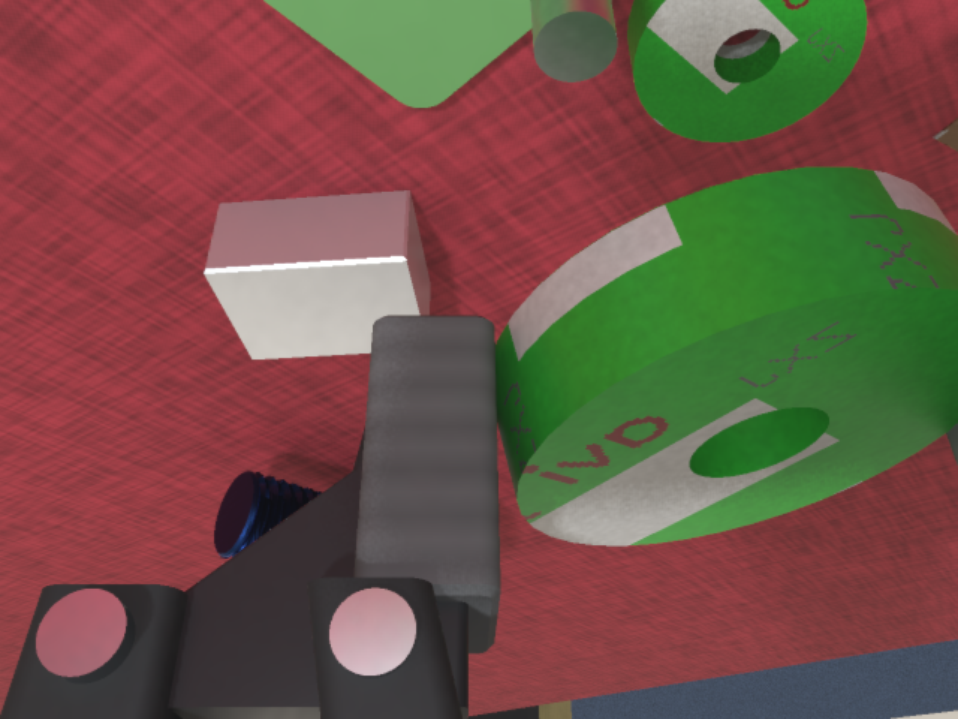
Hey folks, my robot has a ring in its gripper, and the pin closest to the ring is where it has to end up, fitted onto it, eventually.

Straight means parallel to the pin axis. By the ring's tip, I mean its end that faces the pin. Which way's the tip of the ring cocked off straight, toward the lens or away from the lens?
Toward
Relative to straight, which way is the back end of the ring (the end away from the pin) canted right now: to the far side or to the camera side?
Far side
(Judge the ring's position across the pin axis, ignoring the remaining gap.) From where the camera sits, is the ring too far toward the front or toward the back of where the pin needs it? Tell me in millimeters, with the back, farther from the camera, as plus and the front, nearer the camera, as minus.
+9 mm
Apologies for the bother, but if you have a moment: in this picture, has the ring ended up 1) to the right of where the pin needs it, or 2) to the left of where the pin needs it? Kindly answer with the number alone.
1
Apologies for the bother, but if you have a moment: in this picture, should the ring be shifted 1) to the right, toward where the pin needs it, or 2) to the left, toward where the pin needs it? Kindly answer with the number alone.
2
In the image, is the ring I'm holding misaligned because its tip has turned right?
No
